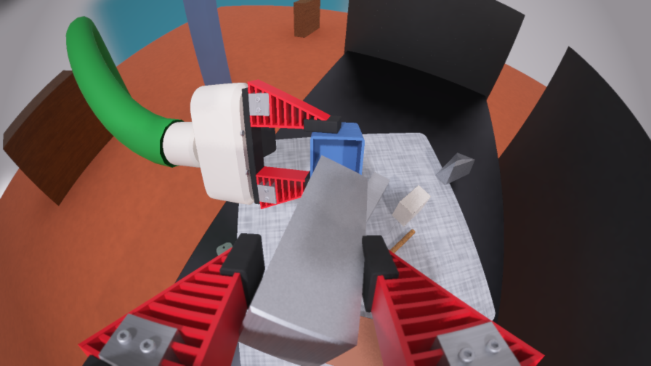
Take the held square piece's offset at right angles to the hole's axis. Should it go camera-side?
Yes.
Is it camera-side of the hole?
No.
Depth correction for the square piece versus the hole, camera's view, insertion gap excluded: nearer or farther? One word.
nearer
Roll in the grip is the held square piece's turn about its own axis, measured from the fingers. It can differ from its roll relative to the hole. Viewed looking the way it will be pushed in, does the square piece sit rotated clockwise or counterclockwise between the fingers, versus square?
clockwise
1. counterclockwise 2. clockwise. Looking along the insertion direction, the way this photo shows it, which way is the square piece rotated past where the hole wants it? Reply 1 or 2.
2
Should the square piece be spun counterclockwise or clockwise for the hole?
Counterclockwise
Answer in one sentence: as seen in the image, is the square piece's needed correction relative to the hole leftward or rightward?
Its needed correction is rightward.
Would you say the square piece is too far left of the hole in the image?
Yes
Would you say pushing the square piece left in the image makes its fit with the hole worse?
Yes
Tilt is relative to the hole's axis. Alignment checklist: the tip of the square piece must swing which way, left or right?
left
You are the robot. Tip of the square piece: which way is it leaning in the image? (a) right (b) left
a
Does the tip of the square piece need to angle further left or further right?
Further left
